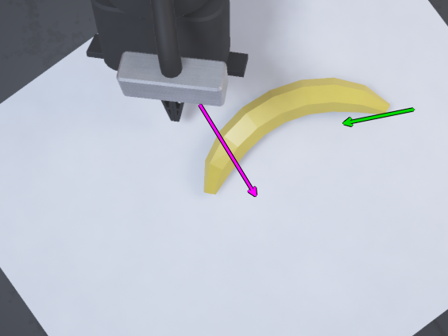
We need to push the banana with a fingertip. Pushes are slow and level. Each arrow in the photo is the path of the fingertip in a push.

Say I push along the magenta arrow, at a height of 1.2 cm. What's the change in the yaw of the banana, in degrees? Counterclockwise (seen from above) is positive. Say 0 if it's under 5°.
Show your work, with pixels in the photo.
The push goes from [200, 105] to [255, 194].
In the photo, it goes mostly down.
The center of mass is at [282, 117].
The push's line passes left of the center of mass.
Pushing down, left of the center of mass, turns it counterclockwise.
Answer: 34
